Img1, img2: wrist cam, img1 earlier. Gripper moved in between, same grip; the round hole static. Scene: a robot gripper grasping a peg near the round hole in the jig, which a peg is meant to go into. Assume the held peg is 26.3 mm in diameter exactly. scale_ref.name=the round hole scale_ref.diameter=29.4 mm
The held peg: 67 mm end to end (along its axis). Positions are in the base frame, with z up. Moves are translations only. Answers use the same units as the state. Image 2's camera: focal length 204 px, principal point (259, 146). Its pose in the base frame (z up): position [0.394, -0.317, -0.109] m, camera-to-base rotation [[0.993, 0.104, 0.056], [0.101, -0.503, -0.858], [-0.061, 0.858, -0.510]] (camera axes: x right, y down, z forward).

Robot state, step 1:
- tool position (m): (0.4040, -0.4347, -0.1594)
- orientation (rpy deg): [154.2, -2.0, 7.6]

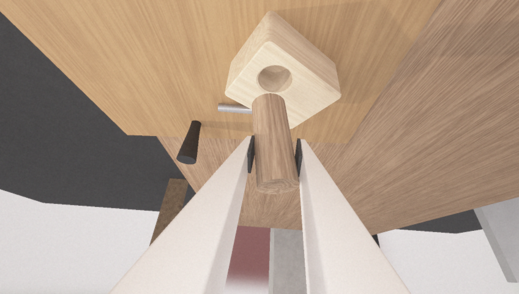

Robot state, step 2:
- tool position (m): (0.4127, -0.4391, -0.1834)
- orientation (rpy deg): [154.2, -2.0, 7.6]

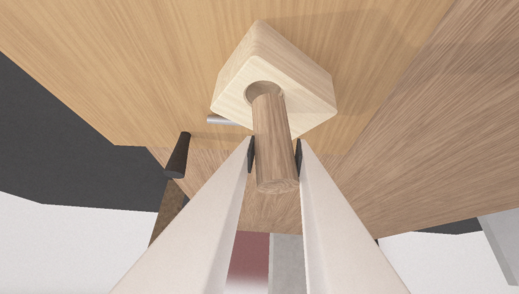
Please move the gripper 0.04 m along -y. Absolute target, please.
(0.4127, -0.4791, -0.1834)
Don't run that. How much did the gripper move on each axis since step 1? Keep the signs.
(0.0087, -0.0044, -0.0240)
